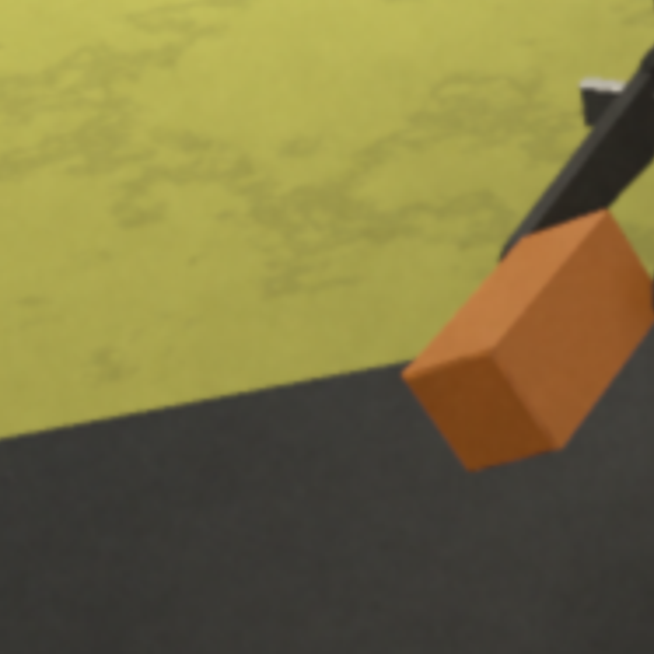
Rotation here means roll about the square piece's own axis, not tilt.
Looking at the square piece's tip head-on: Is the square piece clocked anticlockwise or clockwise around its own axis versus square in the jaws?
anticlockwise
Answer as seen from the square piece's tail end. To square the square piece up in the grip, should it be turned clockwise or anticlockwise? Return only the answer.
anticlockwise
